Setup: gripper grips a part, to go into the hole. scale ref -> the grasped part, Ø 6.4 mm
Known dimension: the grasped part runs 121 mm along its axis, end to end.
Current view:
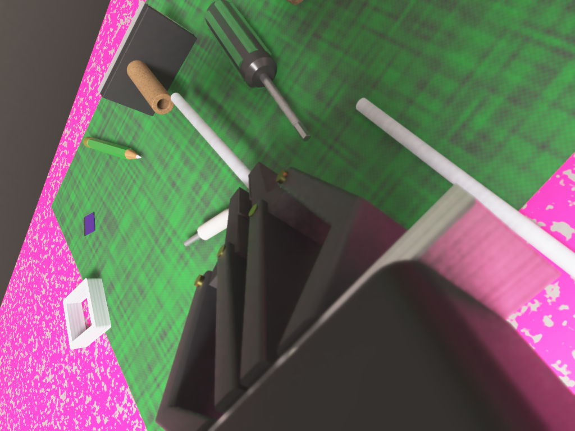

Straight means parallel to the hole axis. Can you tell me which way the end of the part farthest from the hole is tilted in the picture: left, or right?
Right
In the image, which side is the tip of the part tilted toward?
Left
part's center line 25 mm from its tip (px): (193, 117)
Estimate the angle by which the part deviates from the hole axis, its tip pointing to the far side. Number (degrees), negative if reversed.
2
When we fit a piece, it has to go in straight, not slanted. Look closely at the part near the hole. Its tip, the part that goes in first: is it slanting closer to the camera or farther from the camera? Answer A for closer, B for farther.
B
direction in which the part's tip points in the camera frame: [-0.58, -0.63, 0.52]
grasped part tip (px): (175, 97)
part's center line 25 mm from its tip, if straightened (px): (193, 119)
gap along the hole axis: 6.7 mm
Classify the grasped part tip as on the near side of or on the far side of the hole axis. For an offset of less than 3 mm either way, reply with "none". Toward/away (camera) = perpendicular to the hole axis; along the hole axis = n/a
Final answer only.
near side
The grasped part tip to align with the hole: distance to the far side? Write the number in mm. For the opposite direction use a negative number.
3.8
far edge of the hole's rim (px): (166, 108)
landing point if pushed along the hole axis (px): (171, 92)
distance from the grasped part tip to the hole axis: 9.5 mm
